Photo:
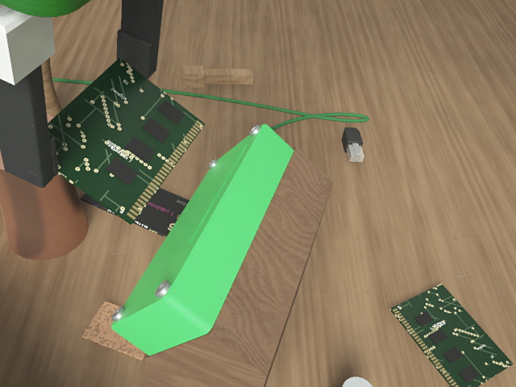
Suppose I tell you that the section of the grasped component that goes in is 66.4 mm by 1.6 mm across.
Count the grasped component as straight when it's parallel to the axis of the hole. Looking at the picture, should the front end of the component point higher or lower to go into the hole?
lower
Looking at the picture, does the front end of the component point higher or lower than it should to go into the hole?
higher
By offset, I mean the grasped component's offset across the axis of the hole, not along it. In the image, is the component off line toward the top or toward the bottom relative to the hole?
Toward the bottom
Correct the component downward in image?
No
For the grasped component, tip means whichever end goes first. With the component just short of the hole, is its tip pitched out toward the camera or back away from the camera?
Out toward the camera
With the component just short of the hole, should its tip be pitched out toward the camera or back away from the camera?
Back away from the camera
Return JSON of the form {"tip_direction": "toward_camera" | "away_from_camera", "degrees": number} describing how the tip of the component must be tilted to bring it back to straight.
{"tip_direction": "away_from_camera", "degrees": 5}
